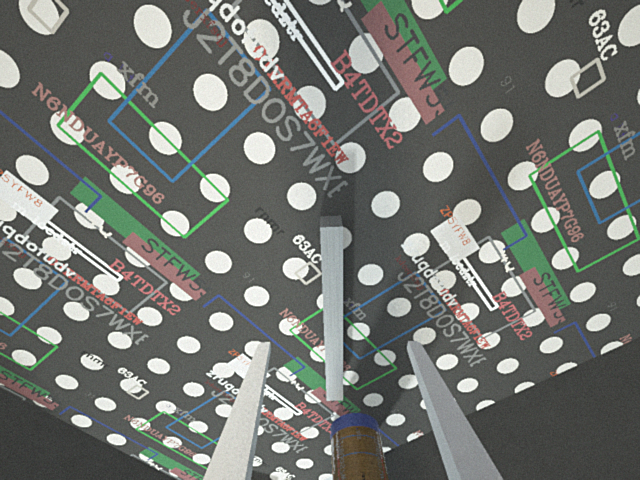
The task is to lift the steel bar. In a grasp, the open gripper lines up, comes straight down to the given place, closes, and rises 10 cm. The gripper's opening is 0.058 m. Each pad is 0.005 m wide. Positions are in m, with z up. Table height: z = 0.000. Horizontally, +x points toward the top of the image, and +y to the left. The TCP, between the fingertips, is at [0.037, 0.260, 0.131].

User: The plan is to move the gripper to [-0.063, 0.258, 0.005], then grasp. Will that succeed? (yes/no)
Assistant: yes

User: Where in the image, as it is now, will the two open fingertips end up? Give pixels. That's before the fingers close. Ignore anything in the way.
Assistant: [297, 321] and [359, 321]

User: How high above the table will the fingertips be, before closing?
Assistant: 0.005 m
